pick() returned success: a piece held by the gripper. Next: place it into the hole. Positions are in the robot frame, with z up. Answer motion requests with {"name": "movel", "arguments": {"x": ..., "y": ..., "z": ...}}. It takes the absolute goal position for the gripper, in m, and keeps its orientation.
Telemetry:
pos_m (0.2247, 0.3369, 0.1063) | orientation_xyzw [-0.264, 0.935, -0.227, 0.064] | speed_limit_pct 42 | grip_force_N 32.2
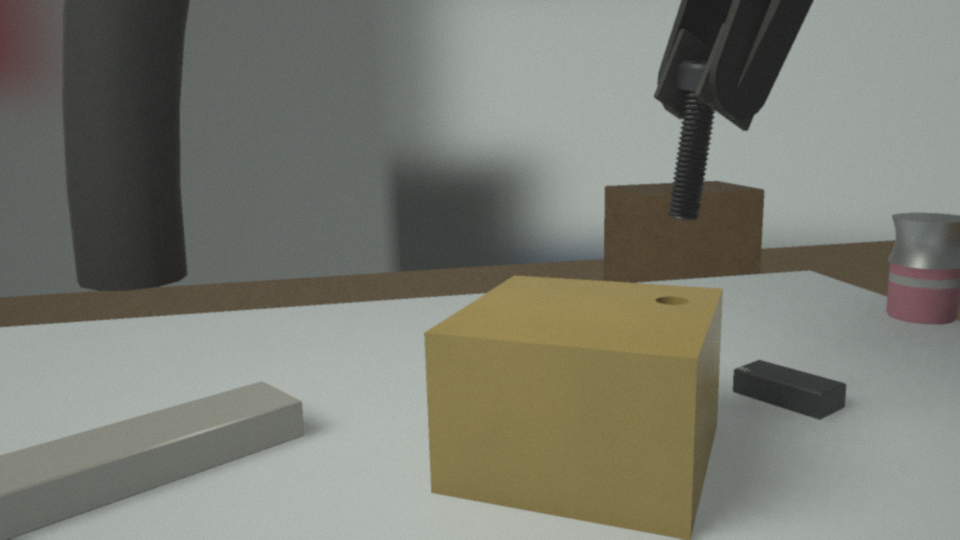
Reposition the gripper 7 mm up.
{"name": "movel", "arguments": {"x": 0.2247, "y": 0.3369, "z": 0.1133}}

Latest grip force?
32.2 N
